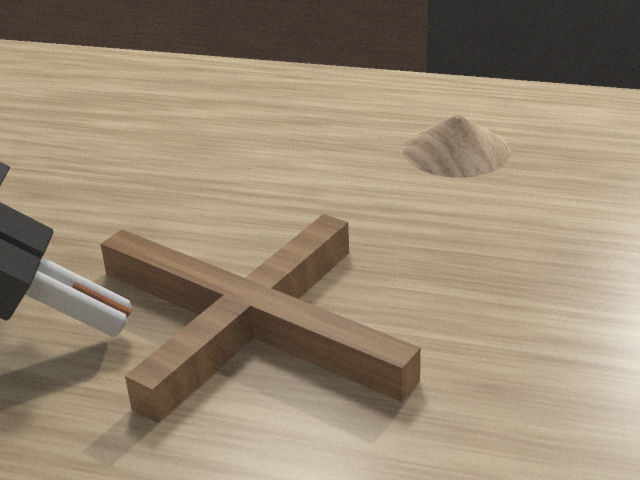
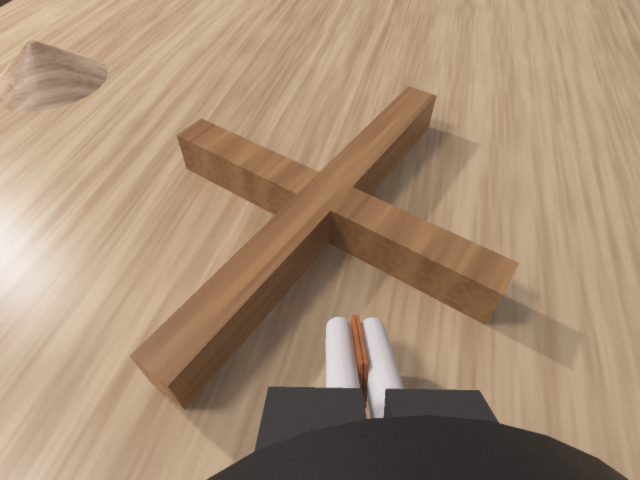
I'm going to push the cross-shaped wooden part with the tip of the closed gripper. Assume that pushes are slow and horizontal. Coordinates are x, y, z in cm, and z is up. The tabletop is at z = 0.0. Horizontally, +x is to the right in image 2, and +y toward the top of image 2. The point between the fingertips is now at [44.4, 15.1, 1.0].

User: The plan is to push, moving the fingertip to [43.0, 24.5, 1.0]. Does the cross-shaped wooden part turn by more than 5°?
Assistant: No

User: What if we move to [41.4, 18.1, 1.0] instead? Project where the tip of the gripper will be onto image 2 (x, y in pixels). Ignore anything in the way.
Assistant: [259, 252]
